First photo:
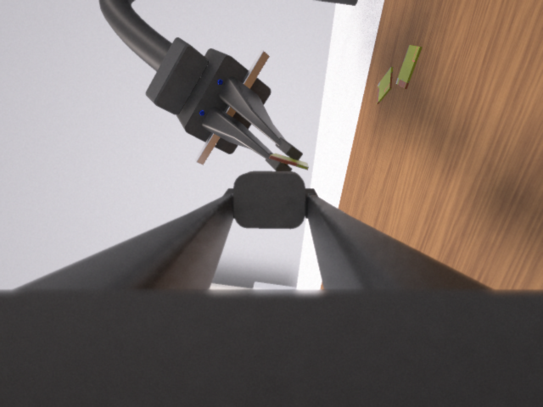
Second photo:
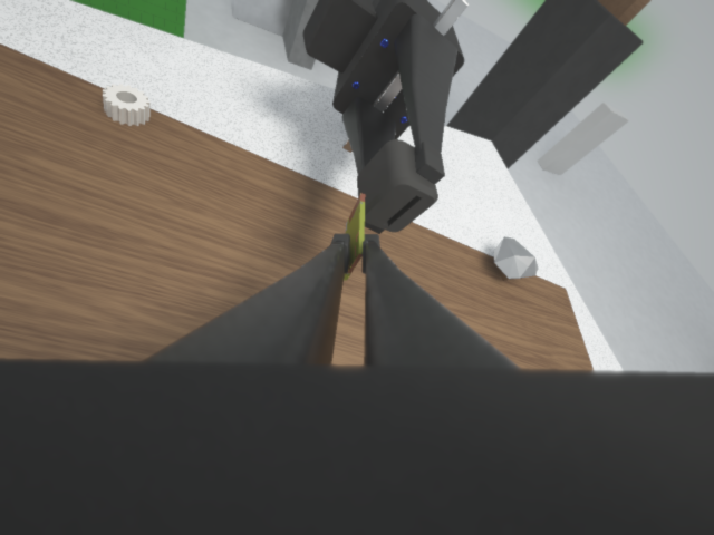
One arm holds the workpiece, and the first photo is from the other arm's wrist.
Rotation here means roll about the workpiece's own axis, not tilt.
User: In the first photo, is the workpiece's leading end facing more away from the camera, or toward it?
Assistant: toward
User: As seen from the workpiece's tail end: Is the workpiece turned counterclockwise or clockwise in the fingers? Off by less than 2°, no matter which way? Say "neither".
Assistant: clockwise
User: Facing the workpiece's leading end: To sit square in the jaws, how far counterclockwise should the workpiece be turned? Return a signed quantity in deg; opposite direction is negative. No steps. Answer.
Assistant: -18
